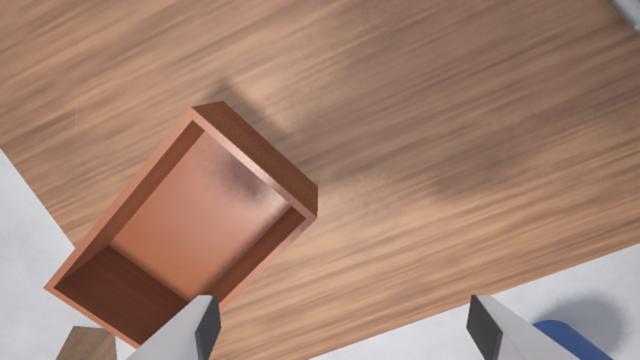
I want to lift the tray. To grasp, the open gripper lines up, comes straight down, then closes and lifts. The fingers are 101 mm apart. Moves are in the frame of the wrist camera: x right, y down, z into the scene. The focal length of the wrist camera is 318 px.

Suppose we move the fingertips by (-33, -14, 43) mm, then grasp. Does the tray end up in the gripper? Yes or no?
Yes

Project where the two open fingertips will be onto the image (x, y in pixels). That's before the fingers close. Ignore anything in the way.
(183, 252) and (369, 252)

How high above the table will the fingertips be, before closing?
47 mm
